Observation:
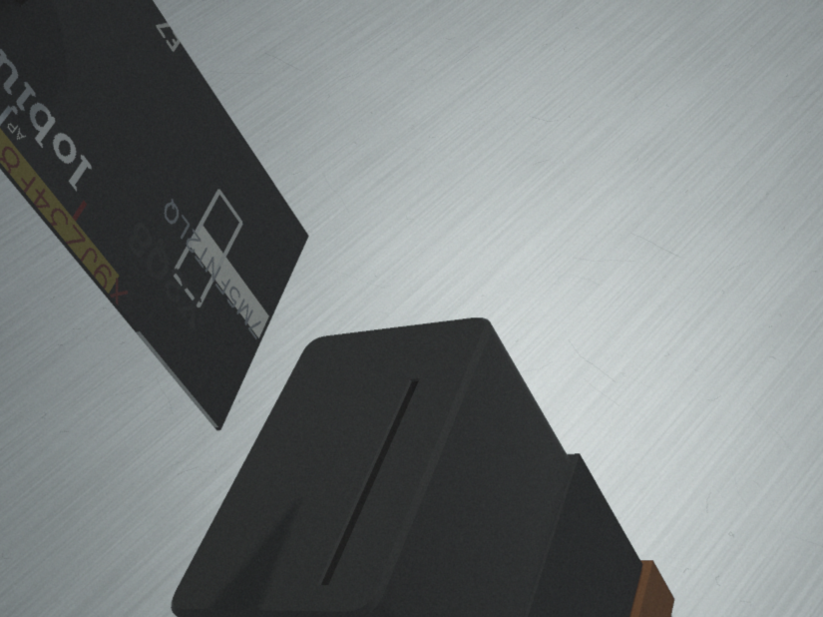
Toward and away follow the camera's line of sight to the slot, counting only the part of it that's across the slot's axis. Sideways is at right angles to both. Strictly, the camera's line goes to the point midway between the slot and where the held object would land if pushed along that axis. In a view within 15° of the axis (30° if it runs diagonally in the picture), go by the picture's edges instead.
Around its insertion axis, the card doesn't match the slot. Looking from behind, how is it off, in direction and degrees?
Counter-clockwise by 6.2°

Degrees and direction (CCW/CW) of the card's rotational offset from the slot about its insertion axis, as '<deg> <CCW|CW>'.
6.2 CCW

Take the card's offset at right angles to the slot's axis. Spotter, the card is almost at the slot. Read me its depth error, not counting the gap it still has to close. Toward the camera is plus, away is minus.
-3 mm

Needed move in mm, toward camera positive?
3 mm

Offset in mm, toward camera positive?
-3 mm
